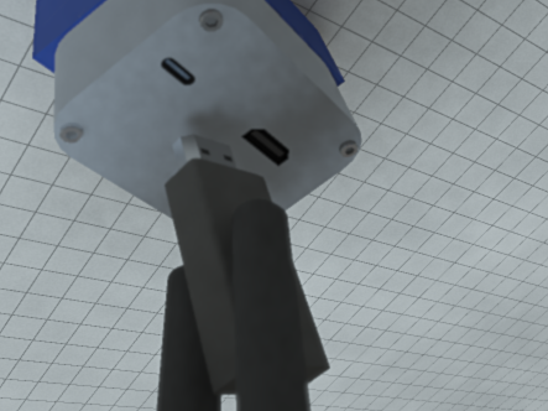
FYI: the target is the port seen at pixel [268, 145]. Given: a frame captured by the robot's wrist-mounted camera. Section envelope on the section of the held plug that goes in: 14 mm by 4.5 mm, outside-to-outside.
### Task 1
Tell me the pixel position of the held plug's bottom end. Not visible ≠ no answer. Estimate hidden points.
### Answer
[205, 145]
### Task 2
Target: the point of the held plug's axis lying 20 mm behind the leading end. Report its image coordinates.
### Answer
[228, 225]
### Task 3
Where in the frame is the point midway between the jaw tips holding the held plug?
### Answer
[226, 243]
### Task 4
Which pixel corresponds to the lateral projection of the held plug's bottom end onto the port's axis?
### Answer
[276, 168]
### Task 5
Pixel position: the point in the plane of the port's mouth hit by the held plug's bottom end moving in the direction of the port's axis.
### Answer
[199, 122]
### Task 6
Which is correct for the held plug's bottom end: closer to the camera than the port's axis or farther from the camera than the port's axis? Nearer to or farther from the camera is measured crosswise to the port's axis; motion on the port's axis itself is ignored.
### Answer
closer
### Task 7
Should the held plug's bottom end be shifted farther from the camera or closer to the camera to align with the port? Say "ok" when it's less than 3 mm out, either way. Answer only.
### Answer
farther
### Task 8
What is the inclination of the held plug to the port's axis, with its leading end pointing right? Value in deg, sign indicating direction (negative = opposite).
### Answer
-2
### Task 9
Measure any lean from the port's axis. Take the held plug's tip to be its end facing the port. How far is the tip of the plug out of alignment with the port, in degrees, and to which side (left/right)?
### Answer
2 degrees, left
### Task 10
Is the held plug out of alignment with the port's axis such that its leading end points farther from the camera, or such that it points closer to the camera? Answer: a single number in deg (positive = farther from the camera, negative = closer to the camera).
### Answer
-11
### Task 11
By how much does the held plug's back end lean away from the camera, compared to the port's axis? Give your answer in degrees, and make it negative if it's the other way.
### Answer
11
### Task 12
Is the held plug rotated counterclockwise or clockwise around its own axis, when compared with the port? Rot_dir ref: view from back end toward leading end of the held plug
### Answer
counterclockwise
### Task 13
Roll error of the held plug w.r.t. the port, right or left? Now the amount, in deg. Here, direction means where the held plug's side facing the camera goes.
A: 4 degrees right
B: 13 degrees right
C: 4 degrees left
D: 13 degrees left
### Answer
D
